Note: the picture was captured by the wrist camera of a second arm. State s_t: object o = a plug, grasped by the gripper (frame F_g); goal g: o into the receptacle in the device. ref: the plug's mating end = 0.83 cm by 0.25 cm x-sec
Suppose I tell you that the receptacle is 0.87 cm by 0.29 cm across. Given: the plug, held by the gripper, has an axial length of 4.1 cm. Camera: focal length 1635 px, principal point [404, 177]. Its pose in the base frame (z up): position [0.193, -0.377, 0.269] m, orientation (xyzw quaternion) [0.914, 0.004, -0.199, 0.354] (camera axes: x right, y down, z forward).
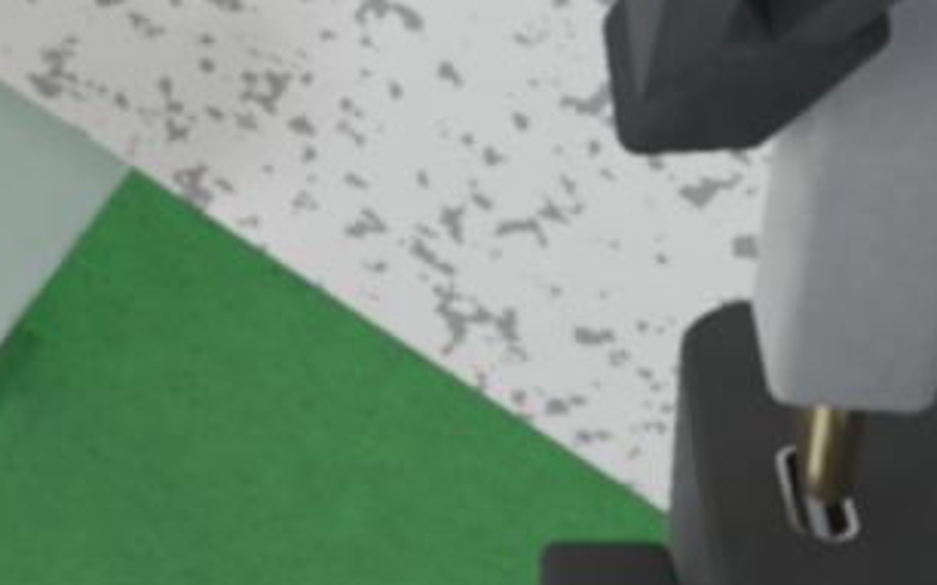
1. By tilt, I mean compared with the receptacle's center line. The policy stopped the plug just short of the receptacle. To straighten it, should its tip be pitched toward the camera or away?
Its tip should be pitched toward the camera.

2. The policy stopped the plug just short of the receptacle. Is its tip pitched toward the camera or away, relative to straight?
Its tip is pitched away from the camera.

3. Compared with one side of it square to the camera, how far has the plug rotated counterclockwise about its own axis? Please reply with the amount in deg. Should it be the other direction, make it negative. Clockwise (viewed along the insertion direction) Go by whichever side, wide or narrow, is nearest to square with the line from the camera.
13

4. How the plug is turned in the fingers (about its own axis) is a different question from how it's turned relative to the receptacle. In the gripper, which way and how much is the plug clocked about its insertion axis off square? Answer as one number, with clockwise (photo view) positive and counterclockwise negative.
14°

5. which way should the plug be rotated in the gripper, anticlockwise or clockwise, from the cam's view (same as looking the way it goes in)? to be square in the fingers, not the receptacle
anticlockwise

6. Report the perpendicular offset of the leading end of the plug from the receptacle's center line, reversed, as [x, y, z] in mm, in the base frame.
[0.0, 0.0, 0.1]

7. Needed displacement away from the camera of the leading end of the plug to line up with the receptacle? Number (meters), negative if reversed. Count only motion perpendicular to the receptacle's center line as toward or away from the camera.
-0.0002

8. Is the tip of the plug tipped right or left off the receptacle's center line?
left

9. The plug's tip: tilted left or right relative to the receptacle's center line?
left

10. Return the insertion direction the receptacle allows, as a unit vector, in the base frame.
[0.00, -0.95, 0.32]

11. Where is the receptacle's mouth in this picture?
[815, 491]

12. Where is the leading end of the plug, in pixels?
[818, 461]

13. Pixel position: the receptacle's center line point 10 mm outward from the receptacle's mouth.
[833, 334]

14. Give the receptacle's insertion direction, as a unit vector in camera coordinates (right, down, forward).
[0.01, 0.92, 0.40]

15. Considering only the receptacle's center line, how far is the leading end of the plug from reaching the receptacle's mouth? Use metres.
0.0019 m

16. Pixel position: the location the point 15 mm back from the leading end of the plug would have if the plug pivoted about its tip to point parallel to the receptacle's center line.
[845, 215]

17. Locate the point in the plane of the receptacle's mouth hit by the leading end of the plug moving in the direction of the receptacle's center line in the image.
[815, 490]
